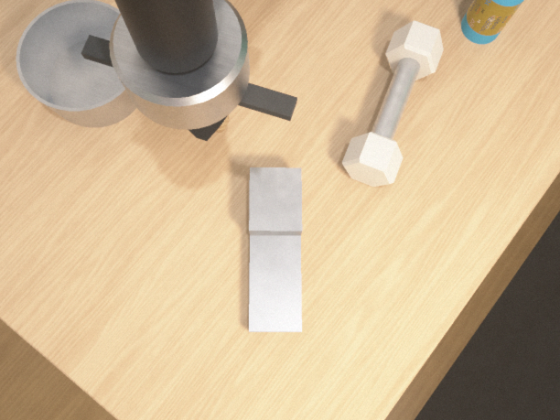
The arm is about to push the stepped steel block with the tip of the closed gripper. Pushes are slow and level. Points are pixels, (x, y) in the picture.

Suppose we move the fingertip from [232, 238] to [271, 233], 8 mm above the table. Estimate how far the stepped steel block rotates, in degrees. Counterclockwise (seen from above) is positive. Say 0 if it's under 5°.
-20
